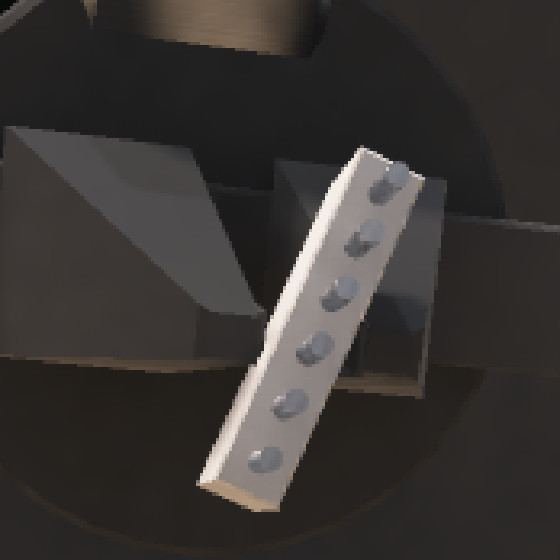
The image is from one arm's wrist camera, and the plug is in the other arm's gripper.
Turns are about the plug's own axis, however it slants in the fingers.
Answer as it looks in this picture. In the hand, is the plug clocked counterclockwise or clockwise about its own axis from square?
clockwise
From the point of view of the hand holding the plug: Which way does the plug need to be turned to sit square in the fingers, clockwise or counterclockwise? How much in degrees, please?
clockwise, 20°
